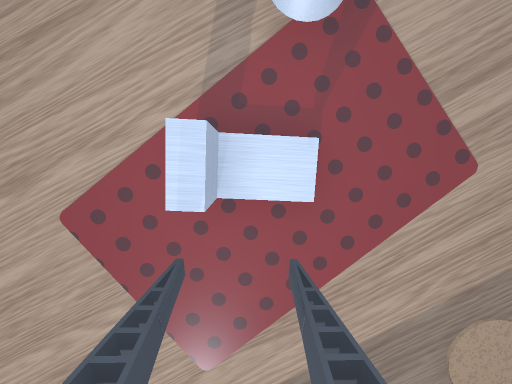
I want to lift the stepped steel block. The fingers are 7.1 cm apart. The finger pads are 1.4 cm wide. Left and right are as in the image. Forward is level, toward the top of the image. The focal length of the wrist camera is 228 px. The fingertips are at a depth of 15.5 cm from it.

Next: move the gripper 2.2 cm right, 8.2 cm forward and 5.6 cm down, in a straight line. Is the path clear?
No
